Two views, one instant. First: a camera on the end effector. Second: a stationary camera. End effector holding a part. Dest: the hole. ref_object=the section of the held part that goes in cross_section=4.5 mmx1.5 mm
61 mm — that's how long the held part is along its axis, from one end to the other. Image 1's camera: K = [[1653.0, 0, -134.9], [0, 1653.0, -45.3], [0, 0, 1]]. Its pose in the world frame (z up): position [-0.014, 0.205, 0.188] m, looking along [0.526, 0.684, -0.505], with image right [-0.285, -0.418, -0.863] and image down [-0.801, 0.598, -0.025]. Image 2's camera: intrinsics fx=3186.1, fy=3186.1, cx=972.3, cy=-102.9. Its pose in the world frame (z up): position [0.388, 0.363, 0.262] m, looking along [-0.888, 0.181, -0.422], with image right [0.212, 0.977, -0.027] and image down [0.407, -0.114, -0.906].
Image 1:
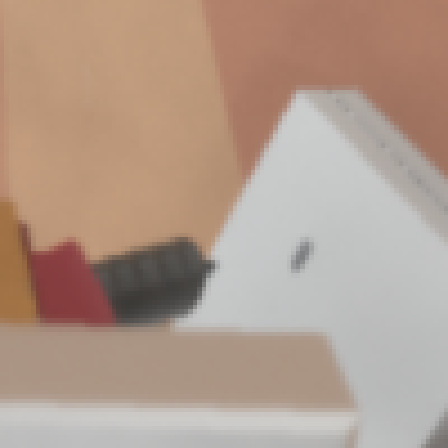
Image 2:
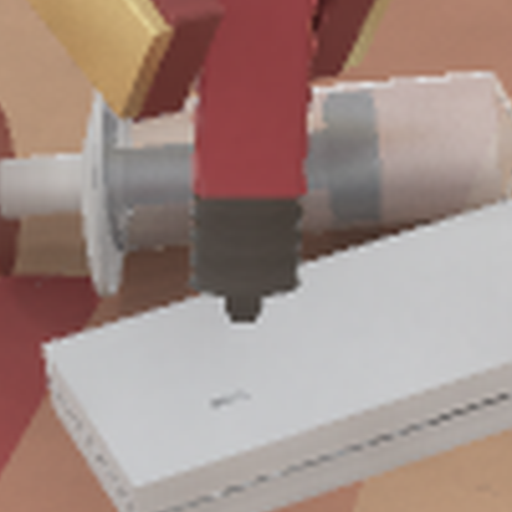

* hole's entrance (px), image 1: (301, 255)
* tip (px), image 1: (211, 269)
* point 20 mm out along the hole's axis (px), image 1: (171, 267)
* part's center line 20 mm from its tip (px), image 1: (67, 309)
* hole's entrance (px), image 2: (228, 399)
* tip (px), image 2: (243, 320)
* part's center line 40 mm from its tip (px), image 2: (256, 12)
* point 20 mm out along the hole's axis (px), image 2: (207, 259)
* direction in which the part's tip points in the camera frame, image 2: [-0.11, 0.94, 0.31]
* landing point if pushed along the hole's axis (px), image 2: (254, 399)
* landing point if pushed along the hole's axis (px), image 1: (282, 262)
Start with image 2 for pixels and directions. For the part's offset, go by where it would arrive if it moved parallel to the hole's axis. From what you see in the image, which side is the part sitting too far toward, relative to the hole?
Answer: The right
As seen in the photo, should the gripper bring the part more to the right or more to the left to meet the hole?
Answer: It should bring it more to the left.
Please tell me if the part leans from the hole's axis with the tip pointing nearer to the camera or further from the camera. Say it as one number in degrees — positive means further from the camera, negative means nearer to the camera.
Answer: -4
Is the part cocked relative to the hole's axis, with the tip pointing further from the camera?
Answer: no
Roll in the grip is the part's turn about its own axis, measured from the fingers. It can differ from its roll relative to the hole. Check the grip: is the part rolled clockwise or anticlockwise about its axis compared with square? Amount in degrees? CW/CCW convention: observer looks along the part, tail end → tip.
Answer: Unclear from this view: somewhere between 49° clockwise and 16° clockwise. A closer look or another angle would help.
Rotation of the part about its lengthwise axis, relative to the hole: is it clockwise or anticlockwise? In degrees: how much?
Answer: Can't tell exactly from this view: somewhere between 33° clockwise and 1° clockwise. A closer look or another angle would help.
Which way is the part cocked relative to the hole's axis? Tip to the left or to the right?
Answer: left
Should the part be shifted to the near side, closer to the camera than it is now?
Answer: No
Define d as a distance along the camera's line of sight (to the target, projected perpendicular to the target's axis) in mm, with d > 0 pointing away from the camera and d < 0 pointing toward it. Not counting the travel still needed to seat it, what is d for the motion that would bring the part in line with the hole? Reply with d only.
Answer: 1.0
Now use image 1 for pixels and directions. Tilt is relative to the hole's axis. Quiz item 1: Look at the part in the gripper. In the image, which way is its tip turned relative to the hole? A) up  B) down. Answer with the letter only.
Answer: A
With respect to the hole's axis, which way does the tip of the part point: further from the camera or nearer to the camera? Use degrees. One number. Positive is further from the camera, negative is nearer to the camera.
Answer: -6
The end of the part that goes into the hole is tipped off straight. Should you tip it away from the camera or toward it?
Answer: away
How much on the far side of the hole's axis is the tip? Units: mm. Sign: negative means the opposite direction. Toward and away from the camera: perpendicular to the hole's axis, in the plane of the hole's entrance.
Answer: 3.2
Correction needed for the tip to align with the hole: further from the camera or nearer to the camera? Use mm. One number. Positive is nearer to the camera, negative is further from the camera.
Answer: 3.2
